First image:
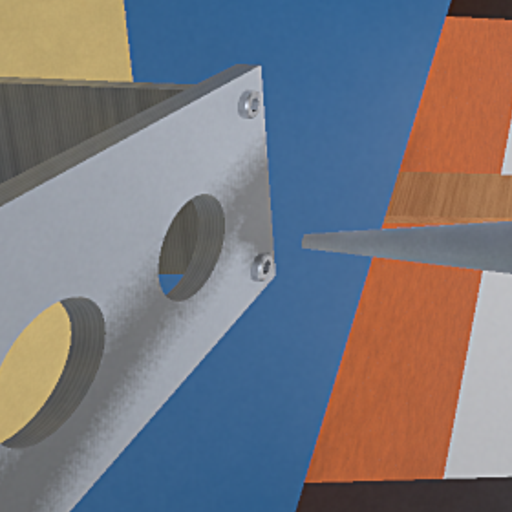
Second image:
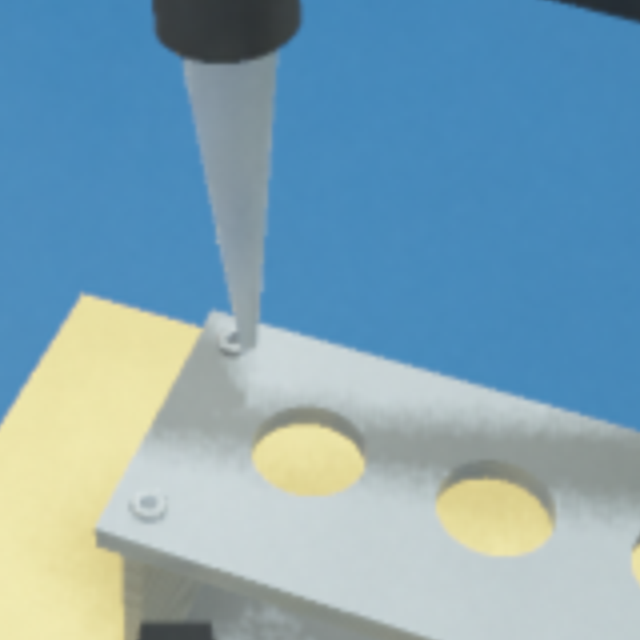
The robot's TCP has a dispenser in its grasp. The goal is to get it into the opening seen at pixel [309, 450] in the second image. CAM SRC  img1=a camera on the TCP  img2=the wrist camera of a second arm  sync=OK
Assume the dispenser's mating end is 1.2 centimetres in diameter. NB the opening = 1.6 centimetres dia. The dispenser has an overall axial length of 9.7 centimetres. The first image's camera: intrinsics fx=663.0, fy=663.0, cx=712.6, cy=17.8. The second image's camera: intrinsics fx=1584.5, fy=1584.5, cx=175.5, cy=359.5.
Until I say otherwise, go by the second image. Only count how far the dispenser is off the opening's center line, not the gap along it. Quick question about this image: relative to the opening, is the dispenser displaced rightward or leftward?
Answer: It's displaced leftward.

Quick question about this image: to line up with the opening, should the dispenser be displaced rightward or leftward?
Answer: It should be displaced rightward.

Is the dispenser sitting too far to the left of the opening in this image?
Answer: Yes

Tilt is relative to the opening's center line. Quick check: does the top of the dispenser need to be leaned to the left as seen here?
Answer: No.

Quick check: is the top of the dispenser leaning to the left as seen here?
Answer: Yes.

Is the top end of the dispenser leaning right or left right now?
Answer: Left

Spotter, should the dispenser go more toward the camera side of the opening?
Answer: Yes

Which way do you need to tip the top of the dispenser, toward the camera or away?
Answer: toward

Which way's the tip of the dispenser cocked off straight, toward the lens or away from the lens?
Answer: Toward
